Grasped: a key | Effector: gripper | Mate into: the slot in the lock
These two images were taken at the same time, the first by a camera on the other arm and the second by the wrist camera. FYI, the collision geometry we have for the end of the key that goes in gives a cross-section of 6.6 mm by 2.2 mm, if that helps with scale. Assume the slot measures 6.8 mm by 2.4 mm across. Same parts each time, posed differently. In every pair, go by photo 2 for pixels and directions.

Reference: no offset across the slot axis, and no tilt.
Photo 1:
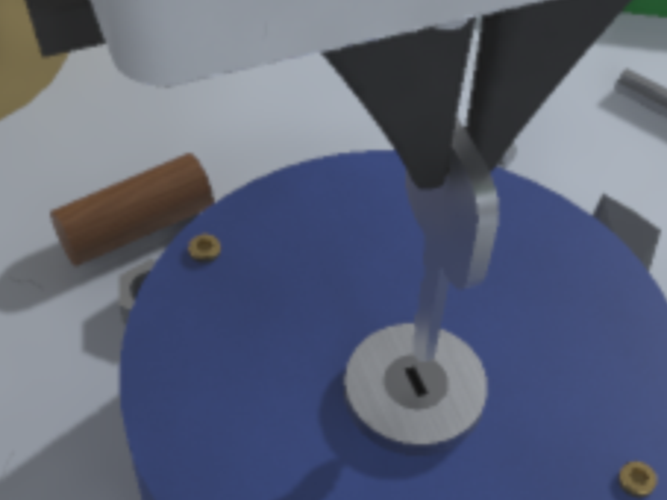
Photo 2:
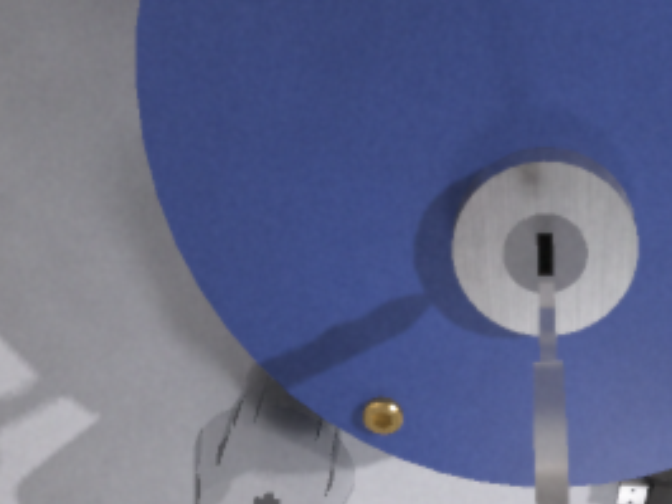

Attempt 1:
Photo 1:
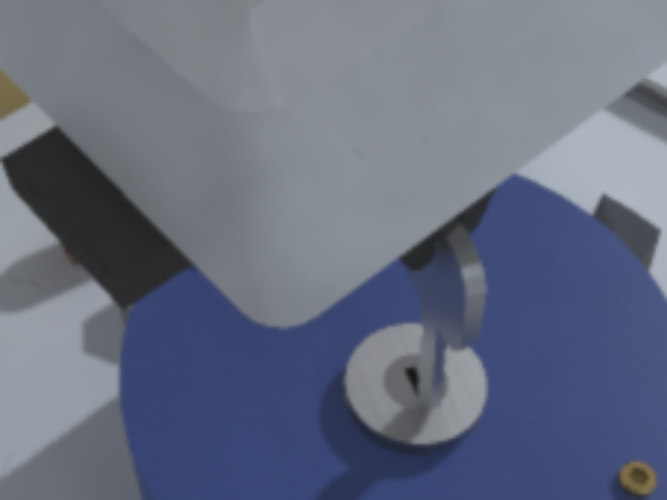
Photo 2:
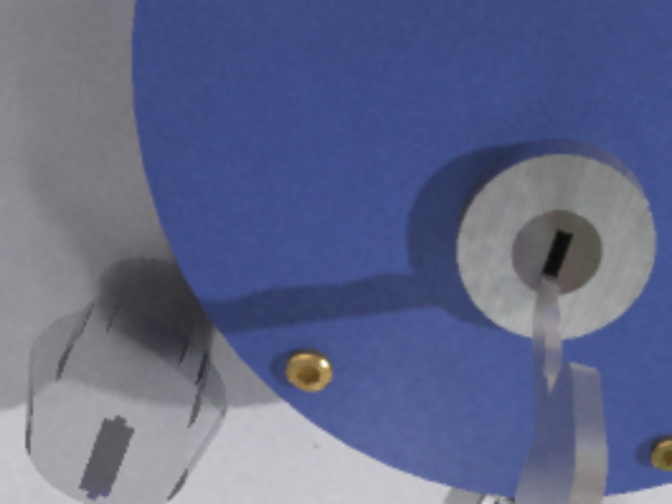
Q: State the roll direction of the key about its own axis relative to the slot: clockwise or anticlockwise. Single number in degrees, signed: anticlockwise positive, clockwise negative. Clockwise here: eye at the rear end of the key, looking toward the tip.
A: 2.3
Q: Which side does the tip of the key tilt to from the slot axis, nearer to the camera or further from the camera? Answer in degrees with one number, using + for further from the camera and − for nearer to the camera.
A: 1.8
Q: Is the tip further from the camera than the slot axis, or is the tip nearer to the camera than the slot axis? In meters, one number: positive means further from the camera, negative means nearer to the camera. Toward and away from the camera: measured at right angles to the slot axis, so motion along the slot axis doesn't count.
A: 0.0046
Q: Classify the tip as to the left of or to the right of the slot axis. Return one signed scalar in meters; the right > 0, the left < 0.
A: -0.0022
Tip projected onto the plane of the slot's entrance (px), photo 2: (546, 286)
